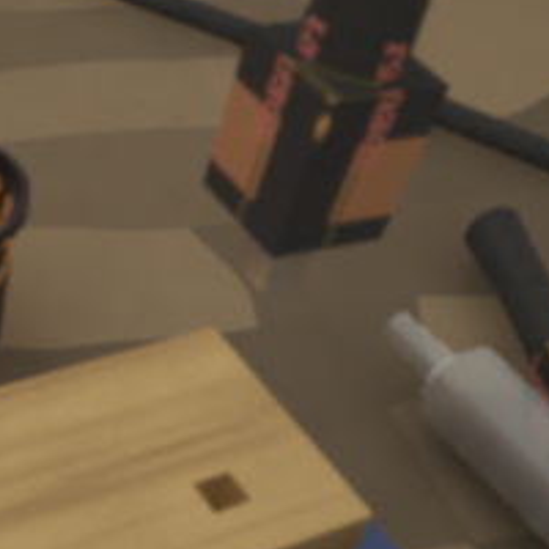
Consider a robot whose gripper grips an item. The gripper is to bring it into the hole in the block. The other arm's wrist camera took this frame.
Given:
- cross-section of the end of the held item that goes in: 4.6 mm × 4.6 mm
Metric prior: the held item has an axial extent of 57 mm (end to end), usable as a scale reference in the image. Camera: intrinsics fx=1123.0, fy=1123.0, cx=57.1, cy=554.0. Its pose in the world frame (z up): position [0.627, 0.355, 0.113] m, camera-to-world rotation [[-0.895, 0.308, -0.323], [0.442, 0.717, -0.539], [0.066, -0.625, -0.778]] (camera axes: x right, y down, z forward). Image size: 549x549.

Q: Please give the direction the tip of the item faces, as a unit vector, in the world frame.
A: [0.10, -0.03, -0.99]
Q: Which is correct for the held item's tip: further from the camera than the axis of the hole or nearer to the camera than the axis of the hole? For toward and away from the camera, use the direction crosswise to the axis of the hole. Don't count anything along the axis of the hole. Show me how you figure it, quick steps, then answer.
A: Tip at [264, 281], hole at [221, 492]
Gap along the axis ≈ 28.3 mm
Pushed straight in, it lands at [213, 482]
Its miss has a component of 7.3 px further from the camera
Scale that way ≈ 6.33 px/mm
Offset = 7.3 / 6.33 = 1.2 mm
Answer: further
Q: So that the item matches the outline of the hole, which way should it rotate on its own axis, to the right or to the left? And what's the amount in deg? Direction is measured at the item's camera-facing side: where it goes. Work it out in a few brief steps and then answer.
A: Across its tip, its midline runs from [257, 273] to [271, 289]
Matched to the hole, that would run from [257, 273] to [271, 289]
So it's rolled about 0°
Answer: 0°
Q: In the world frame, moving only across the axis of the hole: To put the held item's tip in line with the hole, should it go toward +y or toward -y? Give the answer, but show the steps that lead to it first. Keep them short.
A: Move to the right ≈ 1.2 mm, along [-0.74, 0.67, 0.00]
Move further from the camera ≈ -1.2 mm, along [-0.67, -0.74, 0.00]
y: 1.2 × 0.67 + -1.2 × -0.74 = 1.7 mm
Answer: +y
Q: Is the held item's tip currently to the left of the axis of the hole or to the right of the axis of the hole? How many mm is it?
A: 1.2 mm left
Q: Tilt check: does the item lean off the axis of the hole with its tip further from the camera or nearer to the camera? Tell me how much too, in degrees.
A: 3° nearer
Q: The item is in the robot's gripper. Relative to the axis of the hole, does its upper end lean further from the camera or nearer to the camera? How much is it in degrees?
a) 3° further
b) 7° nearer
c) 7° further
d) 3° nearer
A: a
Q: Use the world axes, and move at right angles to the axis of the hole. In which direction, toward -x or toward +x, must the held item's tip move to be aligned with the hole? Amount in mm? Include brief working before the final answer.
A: Move to the right ≈ 1.2 mm, along [-0.74, 0.67, 0.00]
Move further from the camera ≈ -1.2 mm, along [-0.67, -0.74, 0.00]
x: 1.2 × -0.74 + -1.2 × -0.67 = -0.1 mm
Answer: 0.1 mm -x
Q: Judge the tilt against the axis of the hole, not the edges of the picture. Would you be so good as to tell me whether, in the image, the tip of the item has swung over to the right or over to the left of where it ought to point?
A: It has swung 5° over to the left.
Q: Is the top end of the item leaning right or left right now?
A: Right
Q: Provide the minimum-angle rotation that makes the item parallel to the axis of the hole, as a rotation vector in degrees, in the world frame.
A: [1, 6, 0]
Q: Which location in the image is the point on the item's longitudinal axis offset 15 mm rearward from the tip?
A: [318, 137]
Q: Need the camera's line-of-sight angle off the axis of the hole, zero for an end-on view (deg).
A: 44
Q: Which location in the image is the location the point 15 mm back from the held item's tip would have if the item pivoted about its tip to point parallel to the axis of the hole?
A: [301, 137]
